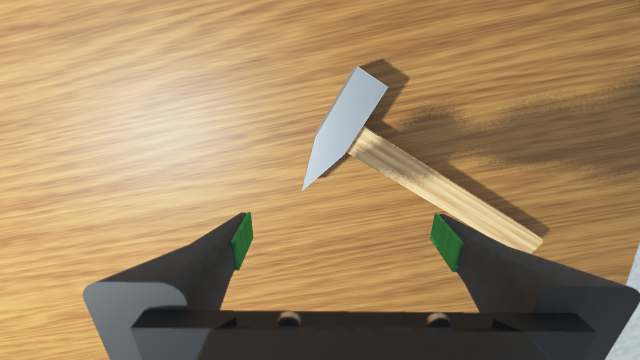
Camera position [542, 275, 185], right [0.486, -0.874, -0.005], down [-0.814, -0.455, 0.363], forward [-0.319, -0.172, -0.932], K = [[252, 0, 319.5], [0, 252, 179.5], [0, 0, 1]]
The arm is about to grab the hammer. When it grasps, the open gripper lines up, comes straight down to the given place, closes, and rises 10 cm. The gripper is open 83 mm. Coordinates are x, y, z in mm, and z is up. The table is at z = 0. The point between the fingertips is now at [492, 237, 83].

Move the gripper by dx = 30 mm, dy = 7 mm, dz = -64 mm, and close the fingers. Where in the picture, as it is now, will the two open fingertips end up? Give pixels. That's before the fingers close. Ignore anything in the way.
[286, 134] and [412, 135]

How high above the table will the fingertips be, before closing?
20 mm

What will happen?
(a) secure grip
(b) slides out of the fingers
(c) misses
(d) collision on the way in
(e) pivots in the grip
a

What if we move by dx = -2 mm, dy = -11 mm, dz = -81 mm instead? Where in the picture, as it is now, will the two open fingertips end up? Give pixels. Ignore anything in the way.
[291, 177] and [399, 178]

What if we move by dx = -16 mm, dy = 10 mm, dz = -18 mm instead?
[232, 221] and [384, 222]

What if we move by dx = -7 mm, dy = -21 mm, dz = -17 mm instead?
[290, 233] and [441, 235]

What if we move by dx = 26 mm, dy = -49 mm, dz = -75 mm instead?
[353, 173] and [465, 173]

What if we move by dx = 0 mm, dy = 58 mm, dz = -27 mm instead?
[163, 150] and [321, 151]

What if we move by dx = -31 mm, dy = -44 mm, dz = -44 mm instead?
[308, 252] and [428, 253]

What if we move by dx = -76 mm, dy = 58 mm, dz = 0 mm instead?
[90, 287] and [250, 289]

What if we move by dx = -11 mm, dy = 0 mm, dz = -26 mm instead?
[256, 215] and [401, 216]
